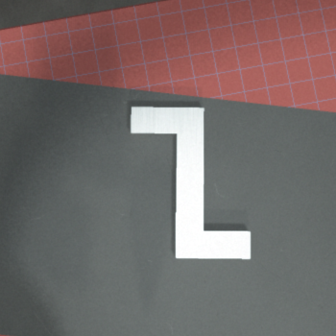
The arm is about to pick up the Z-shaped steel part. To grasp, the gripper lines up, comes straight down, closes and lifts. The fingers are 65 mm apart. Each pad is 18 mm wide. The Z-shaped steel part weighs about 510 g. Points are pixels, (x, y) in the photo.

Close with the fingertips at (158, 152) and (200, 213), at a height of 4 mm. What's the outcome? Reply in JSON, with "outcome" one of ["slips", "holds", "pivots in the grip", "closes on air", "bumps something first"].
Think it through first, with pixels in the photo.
Way in: a finger hits the Z-shaped steel part at (194, 221).
Answer: {"outcome": "bumps something first"}
